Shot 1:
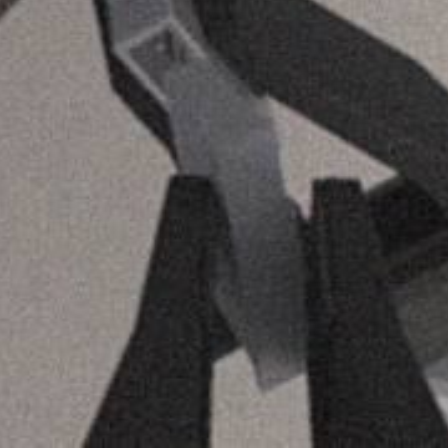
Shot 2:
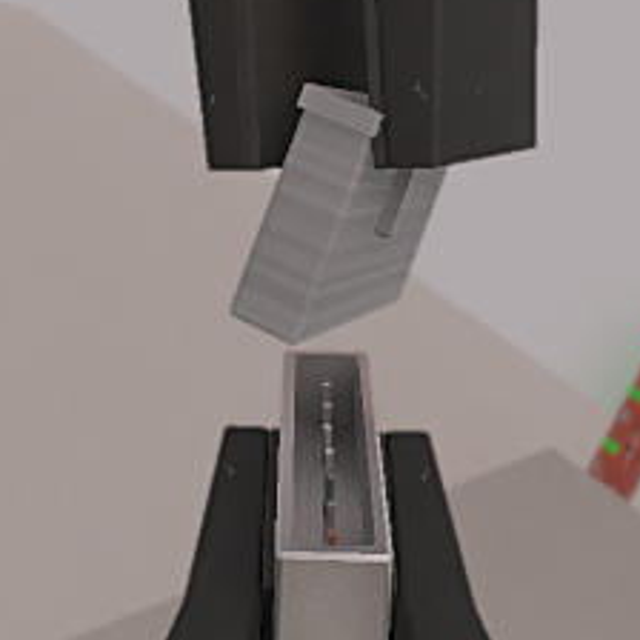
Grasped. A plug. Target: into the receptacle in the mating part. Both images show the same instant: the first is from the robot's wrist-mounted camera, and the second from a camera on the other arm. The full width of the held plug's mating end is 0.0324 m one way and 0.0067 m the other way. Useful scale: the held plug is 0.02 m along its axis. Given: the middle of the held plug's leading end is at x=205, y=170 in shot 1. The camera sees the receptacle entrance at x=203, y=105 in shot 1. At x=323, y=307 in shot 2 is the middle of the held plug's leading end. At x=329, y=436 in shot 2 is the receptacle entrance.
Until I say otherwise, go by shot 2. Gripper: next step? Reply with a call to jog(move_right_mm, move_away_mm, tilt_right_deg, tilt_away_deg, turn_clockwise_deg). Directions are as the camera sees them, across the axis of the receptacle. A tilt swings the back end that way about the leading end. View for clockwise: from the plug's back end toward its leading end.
jog(1.1, -1.9, -18, -11, -23)
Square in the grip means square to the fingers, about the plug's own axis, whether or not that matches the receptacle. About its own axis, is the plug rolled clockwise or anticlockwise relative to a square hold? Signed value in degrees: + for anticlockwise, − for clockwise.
12
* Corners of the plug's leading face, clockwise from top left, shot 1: x=160, y=72, x=207, y=55, x=247, y=260, x=203, y=280
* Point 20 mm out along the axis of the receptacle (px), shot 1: x=229, y=223
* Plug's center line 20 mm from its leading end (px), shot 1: x=266, y=260
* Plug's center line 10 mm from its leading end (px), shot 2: x=359, y=209
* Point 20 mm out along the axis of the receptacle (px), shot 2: x=337, y=238
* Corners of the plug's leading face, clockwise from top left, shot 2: x=225, y=313, x=344, y=276, x=399, y=302, x=294, y=348
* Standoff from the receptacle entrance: 12.2 mm
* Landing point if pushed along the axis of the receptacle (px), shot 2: x=318, y=425
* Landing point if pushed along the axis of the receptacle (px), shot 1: x=191, y=101
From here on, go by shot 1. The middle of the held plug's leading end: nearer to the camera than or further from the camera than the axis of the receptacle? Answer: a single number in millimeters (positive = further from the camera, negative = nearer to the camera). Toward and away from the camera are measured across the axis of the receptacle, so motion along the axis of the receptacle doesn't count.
-1.4
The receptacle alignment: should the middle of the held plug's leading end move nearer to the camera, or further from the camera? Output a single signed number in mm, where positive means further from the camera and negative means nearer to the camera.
1.4
